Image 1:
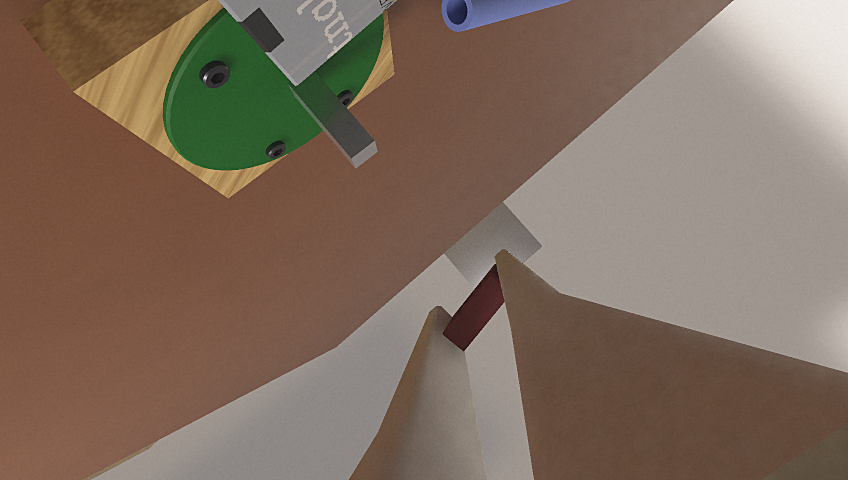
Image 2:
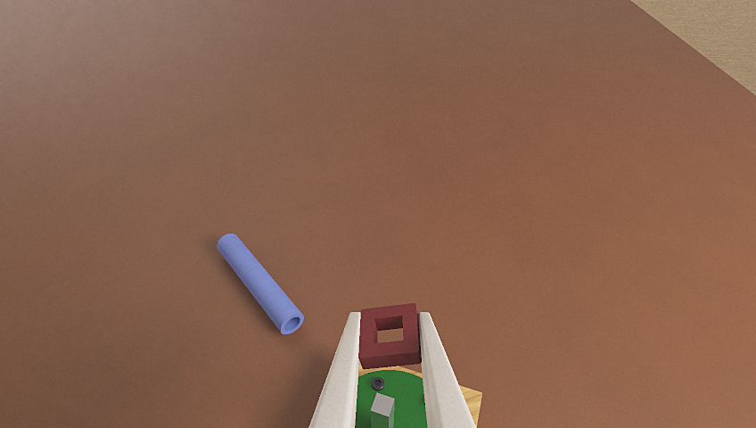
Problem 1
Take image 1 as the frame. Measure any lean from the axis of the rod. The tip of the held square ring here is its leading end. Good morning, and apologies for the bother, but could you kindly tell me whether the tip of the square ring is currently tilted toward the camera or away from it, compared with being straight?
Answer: Toward
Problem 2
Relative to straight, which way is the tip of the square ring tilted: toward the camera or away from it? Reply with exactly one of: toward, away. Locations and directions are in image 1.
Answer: toward
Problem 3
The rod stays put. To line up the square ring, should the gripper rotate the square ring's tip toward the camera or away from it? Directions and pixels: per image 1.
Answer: Rotate the tip 2° away from the camera.
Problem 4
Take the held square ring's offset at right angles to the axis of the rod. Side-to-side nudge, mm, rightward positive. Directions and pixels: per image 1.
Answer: 3.0 mm
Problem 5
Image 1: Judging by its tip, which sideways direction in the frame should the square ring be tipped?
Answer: Right
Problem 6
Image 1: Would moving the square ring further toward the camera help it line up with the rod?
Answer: Yes
